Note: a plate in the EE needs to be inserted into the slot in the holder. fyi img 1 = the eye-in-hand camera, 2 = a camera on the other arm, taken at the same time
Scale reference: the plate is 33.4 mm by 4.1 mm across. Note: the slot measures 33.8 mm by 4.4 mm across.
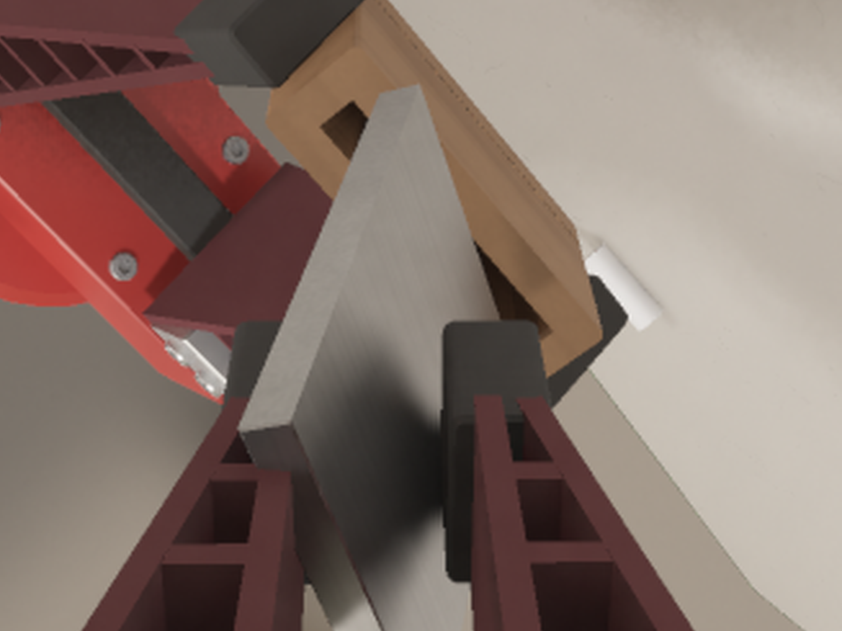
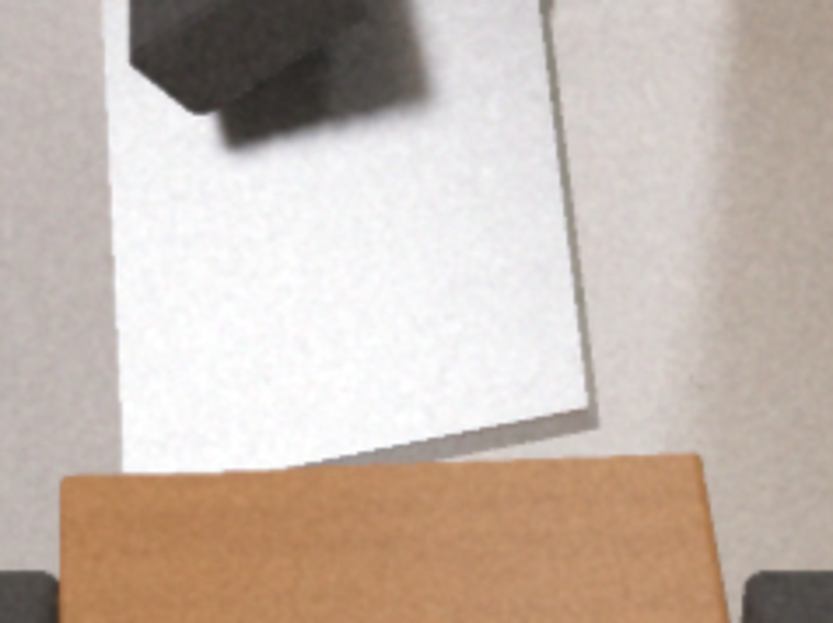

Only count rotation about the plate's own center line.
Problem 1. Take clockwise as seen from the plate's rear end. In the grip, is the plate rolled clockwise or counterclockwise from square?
counterclockwise
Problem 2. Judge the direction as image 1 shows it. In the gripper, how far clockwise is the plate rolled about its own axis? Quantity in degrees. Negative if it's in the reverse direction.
-18.6
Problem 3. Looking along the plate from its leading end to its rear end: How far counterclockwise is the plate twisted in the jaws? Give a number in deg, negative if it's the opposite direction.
-18.6
